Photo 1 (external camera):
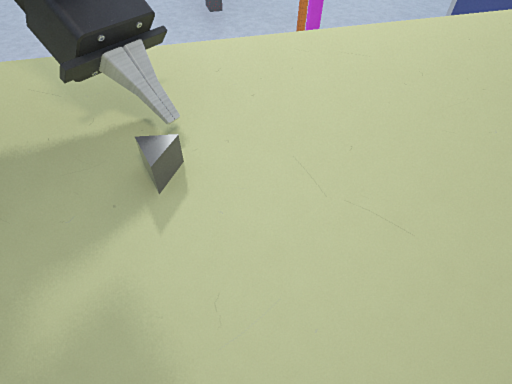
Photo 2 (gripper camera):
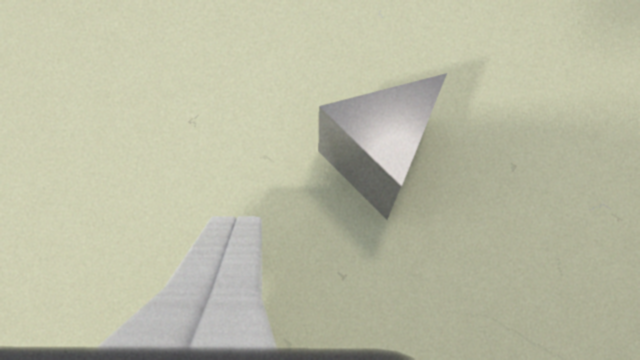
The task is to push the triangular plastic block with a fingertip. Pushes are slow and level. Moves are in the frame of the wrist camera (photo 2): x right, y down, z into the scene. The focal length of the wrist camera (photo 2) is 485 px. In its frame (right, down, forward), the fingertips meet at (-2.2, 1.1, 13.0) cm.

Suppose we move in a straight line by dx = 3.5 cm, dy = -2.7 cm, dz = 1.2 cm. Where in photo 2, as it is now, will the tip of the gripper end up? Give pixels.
(362, 128)

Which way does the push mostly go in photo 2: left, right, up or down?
right

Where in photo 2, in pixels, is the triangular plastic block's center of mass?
(383, 142)

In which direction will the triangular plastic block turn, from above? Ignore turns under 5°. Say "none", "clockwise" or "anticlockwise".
clockwise
